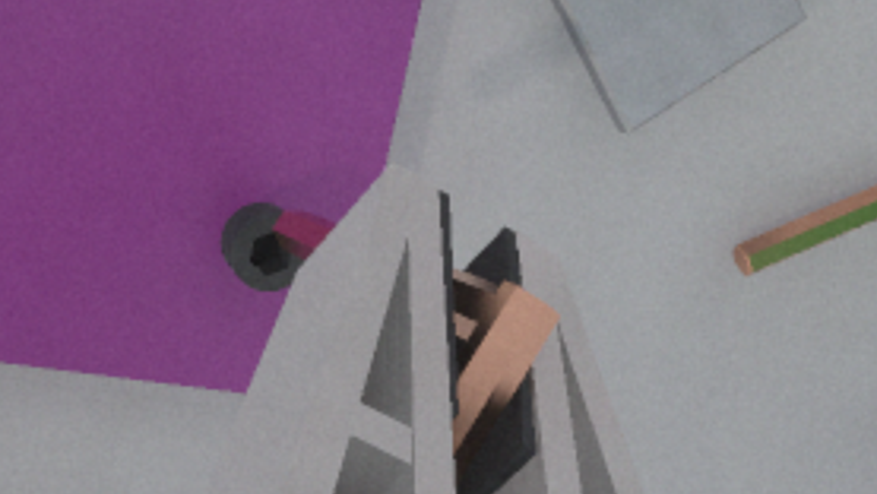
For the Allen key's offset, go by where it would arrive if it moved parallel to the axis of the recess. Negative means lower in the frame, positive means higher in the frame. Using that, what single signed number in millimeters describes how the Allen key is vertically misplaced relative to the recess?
+4.1 mm
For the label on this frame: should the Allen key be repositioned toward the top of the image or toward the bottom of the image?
Bottom
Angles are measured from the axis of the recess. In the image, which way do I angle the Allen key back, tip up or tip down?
Tip up
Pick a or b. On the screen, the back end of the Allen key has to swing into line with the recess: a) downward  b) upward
a
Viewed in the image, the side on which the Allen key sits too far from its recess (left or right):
Right
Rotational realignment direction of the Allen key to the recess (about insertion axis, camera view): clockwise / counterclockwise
counterclockwise
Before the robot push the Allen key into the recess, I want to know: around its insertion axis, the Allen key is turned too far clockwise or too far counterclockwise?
Too far clockwise
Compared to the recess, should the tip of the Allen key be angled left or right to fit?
Right.
